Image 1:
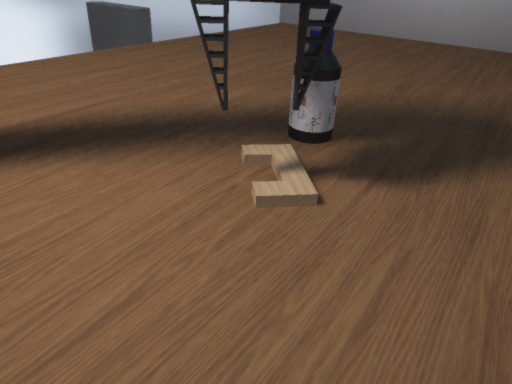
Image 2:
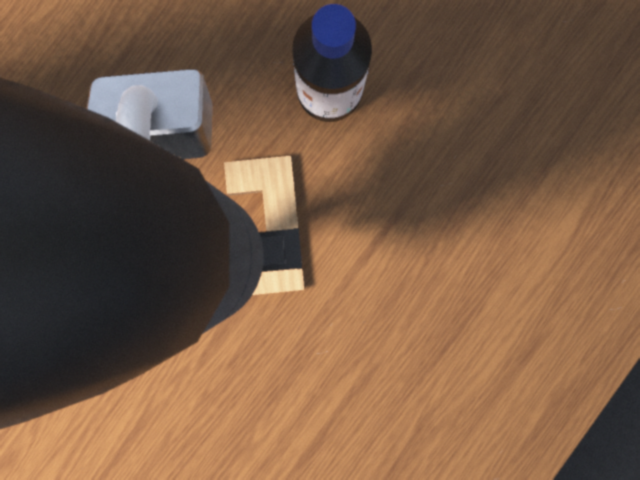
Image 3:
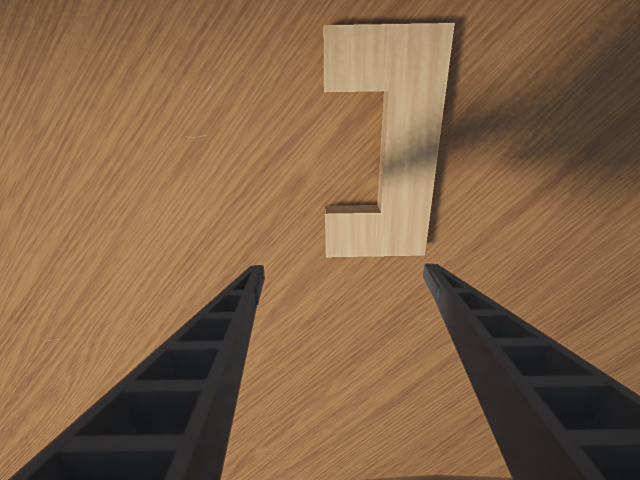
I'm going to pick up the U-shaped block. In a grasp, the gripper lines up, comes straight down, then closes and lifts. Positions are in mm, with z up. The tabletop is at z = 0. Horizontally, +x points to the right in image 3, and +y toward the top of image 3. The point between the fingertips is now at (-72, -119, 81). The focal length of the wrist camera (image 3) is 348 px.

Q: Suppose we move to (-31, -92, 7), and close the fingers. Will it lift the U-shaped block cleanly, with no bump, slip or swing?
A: Yes

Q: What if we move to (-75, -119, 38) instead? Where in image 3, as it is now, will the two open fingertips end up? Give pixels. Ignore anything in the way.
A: (269, 224) and (390, 223)

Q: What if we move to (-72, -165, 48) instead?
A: (279, 318) and (393, 317)

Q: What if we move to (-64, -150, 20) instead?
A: (298, 263) and (400, 262)

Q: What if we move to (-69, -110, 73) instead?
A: (273, 239) and (427, 238)

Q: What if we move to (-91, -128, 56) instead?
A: (230, 261) and (360, 260)

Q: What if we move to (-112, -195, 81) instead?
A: (186, 418) and (312, 416)

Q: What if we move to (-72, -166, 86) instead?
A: (271, 379) and (411, 377)
